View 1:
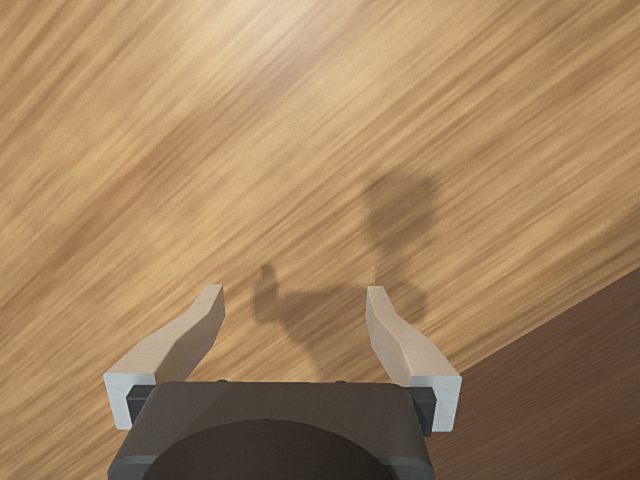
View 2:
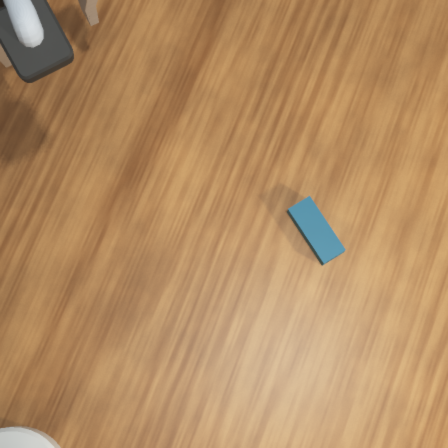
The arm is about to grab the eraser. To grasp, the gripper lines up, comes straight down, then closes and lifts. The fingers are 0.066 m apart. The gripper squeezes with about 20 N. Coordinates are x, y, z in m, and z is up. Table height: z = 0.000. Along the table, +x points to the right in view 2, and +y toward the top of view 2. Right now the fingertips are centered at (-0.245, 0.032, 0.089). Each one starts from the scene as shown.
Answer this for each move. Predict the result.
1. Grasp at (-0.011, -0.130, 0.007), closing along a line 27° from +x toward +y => It's held firmly, and lifts cleanly.
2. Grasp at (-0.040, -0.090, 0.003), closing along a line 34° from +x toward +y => It's held firmly, and lifts cleanly.
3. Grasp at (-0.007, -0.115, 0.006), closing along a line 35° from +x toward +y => It's held firmly, and lifts cleanly.
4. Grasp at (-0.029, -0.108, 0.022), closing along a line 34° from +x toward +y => The fingers miss it, and close on air.
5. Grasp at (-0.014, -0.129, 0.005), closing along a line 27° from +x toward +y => It's held firmly, and lifts cleanly.
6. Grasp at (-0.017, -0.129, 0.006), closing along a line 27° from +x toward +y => It's held firmly, and lifts cleanly.
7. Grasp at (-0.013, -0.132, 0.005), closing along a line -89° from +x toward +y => A finger hits the eraser on the way in.
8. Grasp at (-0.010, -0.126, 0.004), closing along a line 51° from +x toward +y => It's held firmly, and lifts cleanly.
